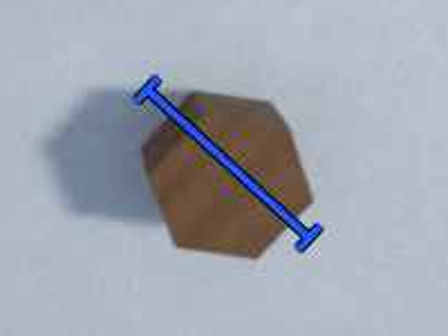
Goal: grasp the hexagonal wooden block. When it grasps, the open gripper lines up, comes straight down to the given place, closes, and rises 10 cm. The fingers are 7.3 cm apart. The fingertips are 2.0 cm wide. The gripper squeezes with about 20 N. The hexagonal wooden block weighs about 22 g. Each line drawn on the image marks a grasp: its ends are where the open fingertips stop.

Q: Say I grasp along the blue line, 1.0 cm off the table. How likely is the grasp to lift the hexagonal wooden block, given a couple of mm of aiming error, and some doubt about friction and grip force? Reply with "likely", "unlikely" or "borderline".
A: likely
